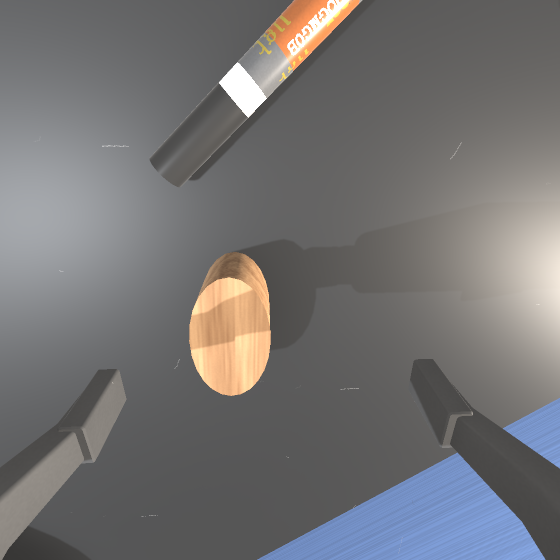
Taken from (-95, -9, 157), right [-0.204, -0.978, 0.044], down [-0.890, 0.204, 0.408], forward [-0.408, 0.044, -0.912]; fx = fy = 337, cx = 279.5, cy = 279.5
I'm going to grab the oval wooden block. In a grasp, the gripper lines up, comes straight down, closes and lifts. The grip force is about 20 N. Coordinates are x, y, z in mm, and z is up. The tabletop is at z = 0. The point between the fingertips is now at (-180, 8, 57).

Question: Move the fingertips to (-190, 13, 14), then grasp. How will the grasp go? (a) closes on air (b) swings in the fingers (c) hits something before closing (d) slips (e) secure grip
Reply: e
